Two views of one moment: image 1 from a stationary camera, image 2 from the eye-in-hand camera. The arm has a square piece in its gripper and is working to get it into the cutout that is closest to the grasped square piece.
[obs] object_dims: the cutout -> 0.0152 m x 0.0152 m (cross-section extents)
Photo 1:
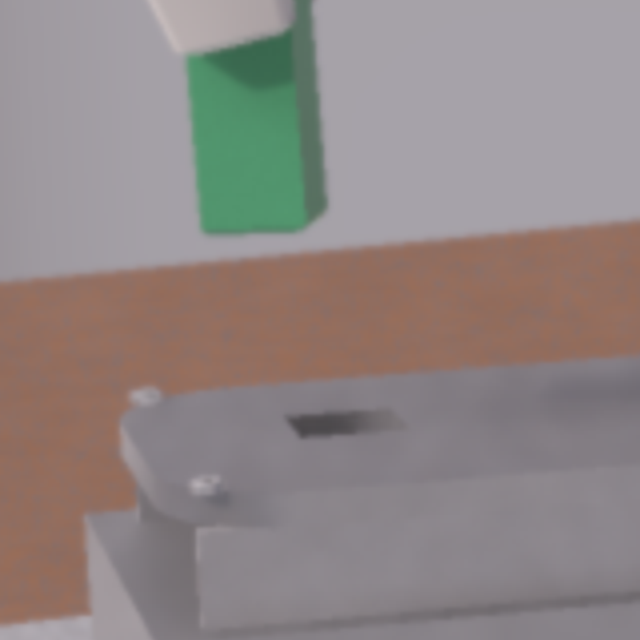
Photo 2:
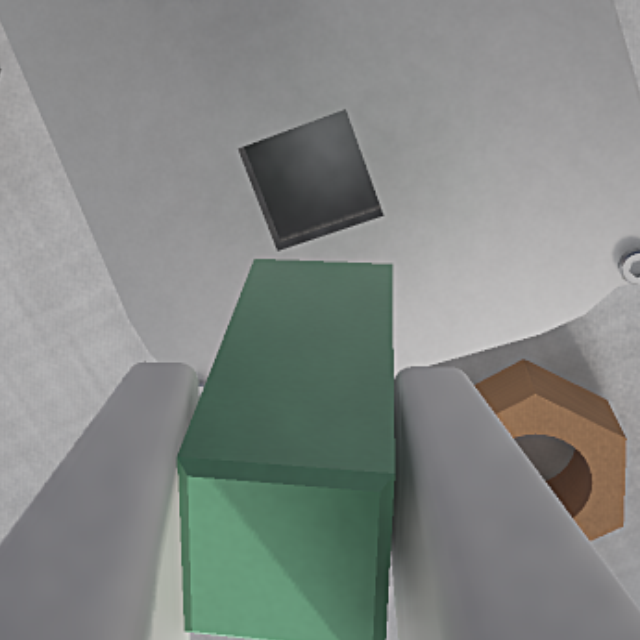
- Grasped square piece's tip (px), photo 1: (265, 226)
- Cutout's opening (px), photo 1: (346, 423)
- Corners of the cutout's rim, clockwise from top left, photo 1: (283, 416), (390, 408), (410, 429), (300, 438)
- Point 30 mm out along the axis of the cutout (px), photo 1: (335, 204)
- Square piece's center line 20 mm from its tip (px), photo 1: (253, 77)
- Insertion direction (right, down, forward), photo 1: [0.04, 0.96, 0.28]
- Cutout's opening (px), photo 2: (310, 182)
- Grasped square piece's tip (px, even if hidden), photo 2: (321, 321)
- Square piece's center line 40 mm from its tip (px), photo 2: (286, 533)
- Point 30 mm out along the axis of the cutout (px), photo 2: (290, 246)
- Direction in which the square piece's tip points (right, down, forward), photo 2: [0.19, -0.33, 0.92]
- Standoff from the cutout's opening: 27.7 mm
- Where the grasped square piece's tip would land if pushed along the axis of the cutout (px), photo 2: (333, 248)
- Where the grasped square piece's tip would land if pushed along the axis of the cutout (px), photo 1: (276, 428)
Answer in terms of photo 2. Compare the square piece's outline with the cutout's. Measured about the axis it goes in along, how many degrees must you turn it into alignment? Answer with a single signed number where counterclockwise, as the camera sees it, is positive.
+21 degrees
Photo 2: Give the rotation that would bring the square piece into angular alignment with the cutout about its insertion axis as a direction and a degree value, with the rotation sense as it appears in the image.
anticlockwise 21 deg
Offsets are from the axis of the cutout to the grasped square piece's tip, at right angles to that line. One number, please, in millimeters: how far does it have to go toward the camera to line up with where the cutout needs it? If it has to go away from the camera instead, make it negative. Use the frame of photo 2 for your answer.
+8.3 mm
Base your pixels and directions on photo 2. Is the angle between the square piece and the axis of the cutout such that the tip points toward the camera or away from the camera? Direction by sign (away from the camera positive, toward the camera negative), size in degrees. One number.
-2
